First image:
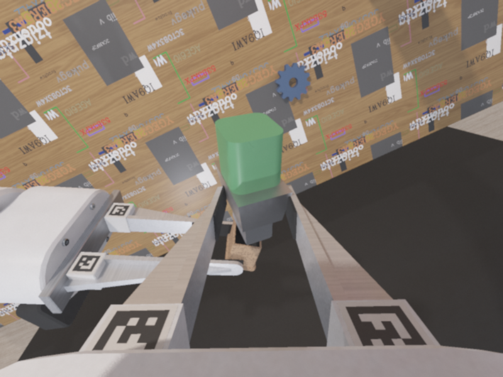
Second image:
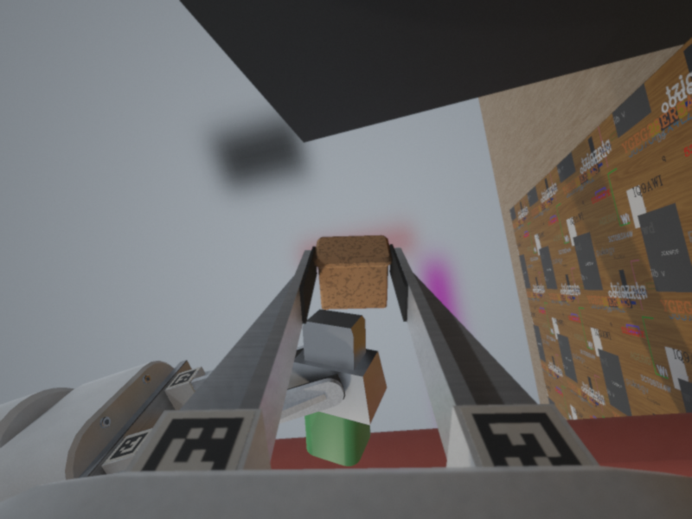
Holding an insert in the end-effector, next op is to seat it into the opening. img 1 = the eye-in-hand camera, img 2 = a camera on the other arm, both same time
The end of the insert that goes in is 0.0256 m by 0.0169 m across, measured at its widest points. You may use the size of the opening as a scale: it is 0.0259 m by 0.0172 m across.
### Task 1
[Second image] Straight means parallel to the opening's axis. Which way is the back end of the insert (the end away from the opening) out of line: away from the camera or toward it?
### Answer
Toward it
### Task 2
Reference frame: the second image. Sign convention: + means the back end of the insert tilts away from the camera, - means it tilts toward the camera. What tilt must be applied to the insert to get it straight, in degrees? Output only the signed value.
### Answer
+14.7
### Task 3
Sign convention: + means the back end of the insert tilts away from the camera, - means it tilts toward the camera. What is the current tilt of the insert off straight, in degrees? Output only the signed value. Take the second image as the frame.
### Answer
-14.7
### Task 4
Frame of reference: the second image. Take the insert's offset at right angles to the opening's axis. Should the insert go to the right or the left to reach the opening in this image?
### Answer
The right
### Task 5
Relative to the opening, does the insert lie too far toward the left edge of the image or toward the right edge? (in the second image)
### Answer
It lies too far toward the left edge.
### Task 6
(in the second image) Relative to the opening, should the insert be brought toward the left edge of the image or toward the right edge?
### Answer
It should be brought toward the right edge.
